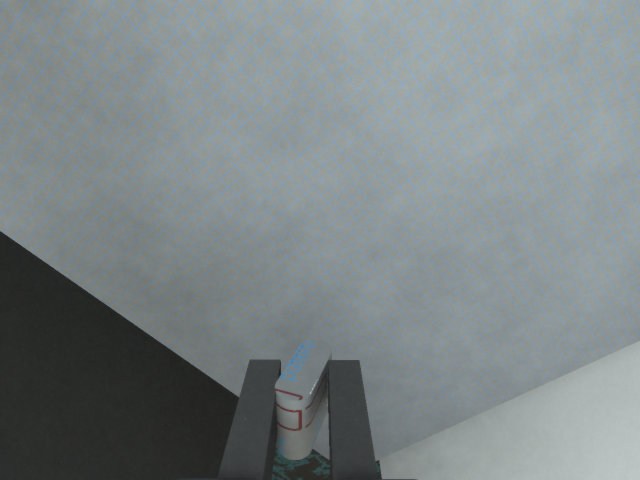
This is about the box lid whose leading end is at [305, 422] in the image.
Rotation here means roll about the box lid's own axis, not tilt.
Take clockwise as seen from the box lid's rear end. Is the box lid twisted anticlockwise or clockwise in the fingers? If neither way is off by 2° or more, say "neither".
Clockwise

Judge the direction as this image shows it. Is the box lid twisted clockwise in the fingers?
Yes

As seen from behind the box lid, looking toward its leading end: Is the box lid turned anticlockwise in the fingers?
No

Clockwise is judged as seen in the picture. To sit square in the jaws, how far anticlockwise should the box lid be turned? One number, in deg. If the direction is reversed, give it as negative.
18.9
